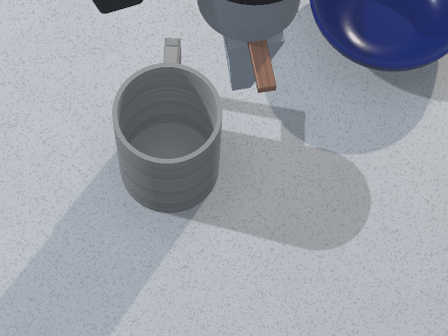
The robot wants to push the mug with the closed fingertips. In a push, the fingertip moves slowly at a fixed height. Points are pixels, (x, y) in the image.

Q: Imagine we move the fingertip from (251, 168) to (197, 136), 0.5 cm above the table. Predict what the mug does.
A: It slides, and turns counterclockwise by about 25° (seen from above).
